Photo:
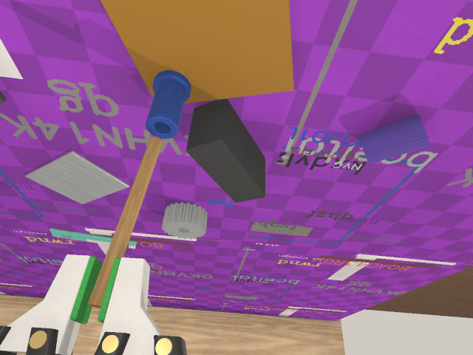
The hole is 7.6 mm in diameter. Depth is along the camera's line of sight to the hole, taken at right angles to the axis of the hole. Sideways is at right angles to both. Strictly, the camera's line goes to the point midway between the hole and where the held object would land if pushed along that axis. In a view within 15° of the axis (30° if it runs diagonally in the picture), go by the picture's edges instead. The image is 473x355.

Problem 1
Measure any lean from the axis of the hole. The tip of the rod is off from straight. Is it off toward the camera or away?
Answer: toward
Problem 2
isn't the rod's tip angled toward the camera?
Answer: yes
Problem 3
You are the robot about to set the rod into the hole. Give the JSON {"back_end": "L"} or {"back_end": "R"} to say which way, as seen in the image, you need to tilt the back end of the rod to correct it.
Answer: {"back_end": "R"}
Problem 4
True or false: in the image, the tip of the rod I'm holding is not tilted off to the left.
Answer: True
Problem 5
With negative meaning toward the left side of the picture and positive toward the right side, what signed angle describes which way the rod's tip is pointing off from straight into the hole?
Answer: +4°
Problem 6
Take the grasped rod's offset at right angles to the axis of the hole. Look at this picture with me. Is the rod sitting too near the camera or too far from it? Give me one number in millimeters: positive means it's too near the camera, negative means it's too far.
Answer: -4.9 mm
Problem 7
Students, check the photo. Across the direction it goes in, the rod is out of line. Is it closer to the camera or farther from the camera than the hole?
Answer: Farther
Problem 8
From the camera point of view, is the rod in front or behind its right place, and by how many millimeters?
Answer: Behind, 4.9 mm
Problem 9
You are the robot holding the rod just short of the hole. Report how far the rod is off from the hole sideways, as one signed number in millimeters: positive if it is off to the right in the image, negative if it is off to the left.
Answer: -0.7 mm
